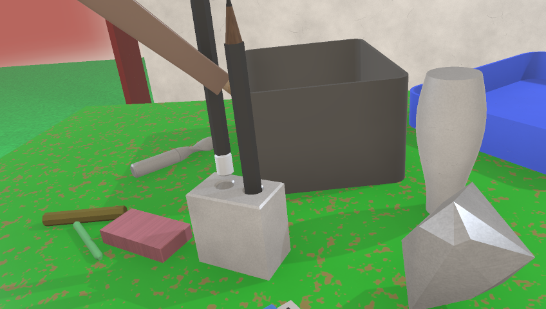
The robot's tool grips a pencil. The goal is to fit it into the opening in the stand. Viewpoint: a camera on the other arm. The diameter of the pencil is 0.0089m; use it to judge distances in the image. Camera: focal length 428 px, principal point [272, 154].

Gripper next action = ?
Swing the pencil's upper end 5° toward the viewer, pivoting on its bottom. Move the pencil 1.3 mm to the left and 4.1 mm toward the viewer. Then push it straight in.
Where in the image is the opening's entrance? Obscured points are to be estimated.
[224, 184]
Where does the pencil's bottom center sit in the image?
[225, 173]
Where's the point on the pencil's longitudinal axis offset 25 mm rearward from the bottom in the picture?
[219, 129]
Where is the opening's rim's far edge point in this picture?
[224, 180]
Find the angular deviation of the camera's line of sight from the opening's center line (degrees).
62
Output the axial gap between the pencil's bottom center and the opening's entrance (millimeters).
4.1
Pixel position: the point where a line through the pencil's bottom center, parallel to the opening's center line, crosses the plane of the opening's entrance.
[226, 180]
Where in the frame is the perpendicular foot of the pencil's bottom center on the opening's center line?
[223, 177]
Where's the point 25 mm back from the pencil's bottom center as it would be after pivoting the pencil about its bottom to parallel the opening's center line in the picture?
[218, 130]
